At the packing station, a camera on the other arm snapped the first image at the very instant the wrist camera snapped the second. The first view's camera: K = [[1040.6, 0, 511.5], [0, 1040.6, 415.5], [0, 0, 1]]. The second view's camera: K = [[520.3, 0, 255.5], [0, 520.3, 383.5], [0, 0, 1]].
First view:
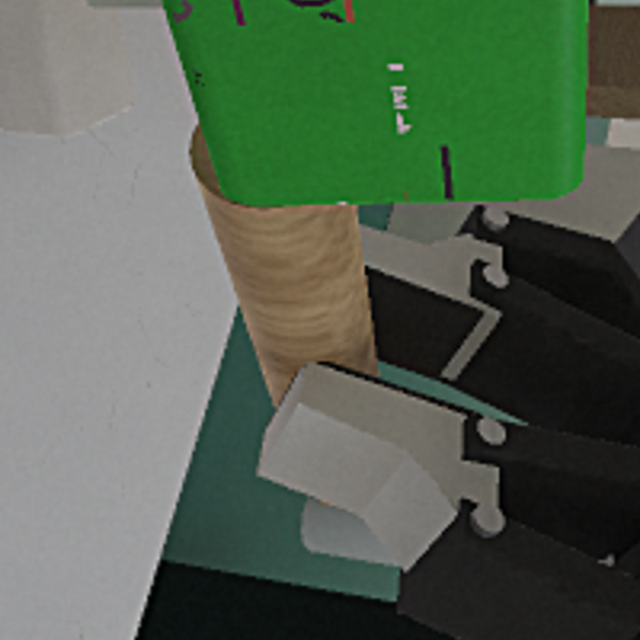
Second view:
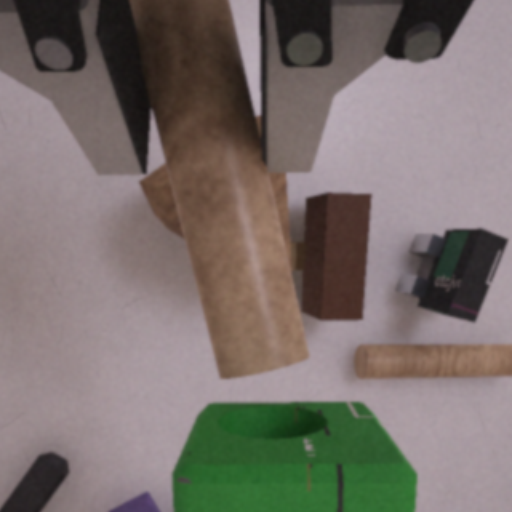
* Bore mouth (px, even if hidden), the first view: (380, 99)
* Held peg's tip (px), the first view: (268, 145)
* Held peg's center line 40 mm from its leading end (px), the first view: (311, 327)
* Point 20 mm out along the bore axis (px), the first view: (401, 240)
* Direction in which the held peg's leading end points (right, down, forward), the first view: [0.05, -0.44, -0.90]
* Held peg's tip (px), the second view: (264, 366)
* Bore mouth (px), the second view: (272, 420)
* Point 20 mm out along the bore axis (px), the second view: (272, 301)
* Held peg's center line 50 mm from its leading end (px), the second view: (200, 97)
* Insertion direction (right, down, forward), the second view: [0.01, 0.97, 0.23]
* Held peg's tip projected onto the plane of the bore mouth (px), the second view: (264, 399)
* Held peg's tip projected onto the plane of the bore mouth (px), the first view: (256, 95)
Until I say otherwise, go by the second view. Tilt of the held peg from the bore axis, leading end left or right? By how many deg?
Right, 12.9 degrees
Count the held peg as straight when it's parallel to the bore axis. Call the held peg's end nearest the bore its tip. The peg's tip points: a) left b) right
b
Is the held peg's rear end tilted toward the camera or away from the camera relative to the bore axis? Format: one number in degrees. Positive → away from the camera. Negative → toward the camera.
4.9
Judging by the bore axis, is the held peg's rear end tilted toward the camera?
No
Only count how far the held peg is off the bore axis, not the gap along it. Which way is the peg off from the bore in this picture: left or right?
left
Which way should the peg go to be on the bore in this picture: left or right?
right
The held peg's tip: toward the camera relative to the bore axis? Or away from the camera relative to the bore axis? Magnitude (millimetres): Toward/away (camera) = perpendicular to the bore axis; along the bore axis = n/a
Away, 14 mm
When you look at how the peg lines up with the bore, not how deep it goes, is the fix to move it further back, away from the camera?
No
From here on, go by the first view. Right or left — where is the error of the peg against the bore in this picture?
Left
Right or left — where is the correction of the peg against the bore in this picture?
Right
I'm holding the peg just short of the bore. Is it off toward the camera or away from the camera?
It's off away from the camera.
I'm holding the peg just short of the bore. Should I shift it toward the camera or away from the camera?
I should shift it toward the camera.
